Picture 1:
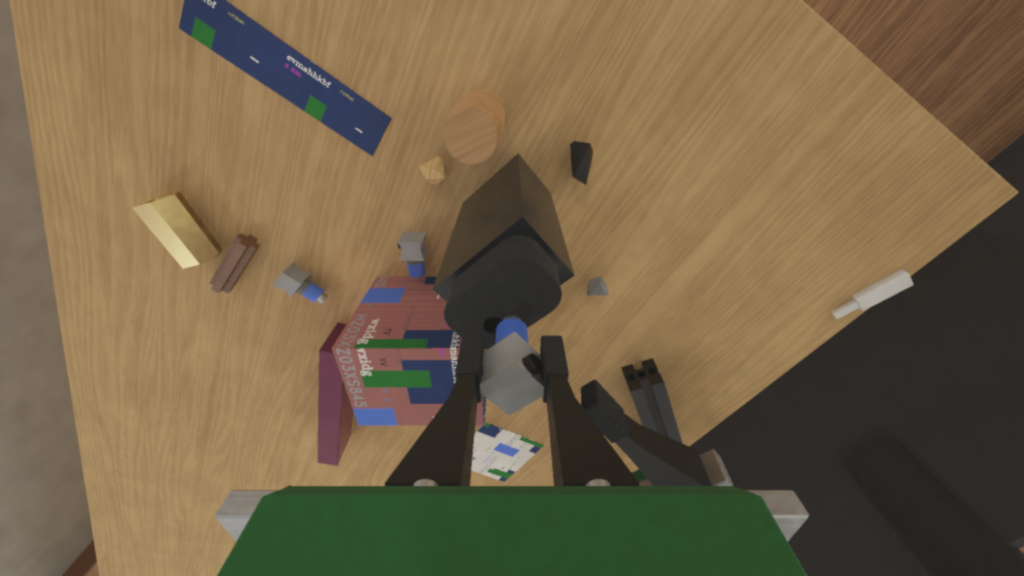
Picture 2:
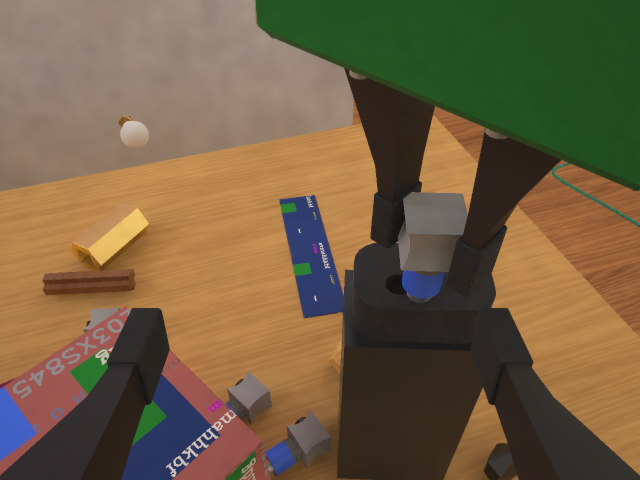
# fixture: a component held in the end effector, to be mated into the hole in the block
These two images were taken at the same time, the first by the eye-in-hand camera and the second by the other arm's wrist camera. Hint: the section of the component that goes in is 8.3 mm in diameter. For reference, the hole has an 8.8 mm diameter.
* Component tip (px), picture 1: [512, 323]
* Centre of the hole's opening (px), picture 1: [493, 325]
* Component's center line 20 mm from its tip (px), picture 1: [512, 357]
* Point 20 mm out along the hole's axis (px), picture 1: [491, 360]
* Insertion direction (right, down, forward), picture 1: [0.00, -0.53, 0.85]
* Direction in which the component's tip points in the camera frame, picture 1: [0.00, -0.53, 0.85]
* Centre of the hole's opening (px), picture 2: [398, 284]
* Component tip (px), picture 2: [419, 293]
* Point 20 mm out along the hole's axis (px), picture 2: [405, 241]
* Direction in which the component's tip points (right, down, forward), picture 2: [0.00, 0.71, 0.70]
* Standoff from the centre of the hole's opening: 0 mm
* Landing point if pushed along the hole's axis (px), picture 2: [419, 293]
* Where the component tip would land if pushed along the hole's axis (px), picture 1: [512, 323]
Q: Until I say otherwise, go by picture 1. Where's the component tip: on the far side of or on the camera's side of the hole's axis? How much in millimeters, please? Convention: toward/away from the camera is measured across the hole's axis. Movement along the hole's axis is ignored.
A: 2 mm to the camera's side
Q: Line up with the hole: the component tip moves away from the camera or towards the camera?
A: Away
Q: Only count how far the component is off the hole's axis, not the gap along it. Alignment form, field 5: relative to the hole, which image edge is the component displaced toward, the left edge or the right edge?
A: Right edge
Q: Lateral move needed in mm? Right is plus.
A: -7 mm
